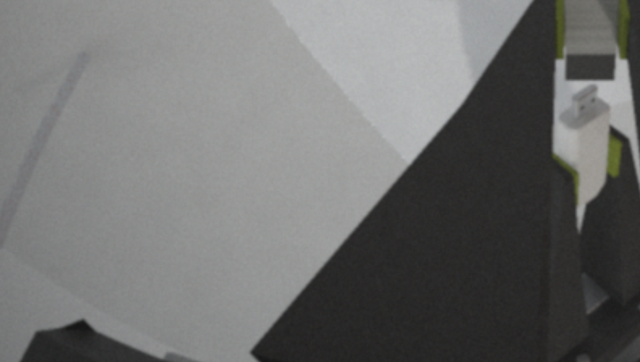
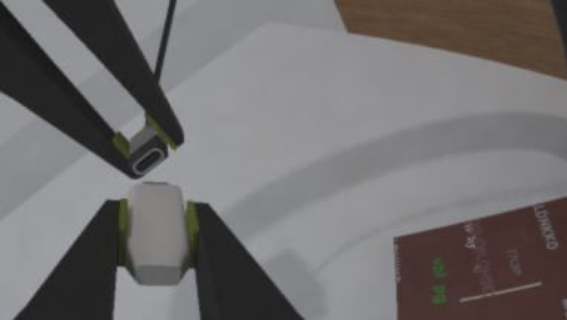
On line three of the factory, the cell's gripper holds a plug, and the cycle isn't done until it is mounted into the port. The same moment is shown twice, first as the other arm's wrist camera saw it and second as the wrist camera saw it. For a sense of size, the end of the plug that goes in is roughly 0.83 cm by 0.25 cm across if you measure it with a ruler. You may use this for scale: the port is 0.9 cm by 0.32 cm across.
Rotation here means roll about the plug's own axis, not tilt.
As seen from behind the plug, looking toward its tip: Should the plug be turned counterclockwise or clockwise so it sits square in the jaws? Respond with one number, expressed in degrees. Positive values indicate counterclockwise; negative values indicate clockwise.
0
